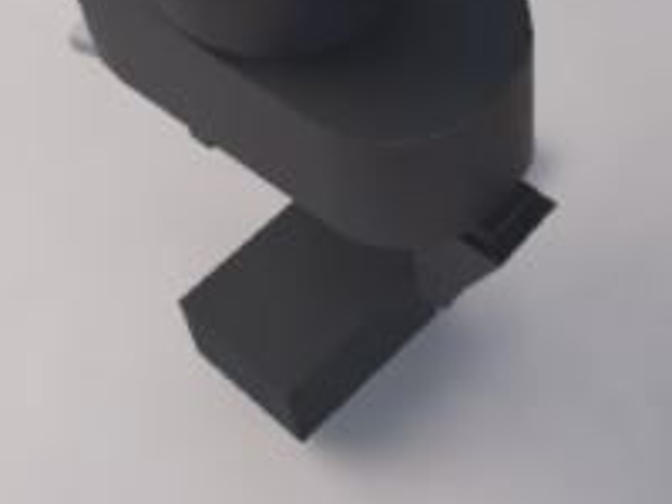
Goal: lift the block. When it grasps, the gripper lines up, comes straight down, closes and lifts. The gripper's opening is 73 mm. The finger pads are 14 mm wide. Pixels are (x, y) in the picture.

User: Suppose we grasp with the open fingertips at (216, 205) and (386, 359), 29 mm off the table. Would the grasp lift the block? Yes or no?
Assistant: Yes
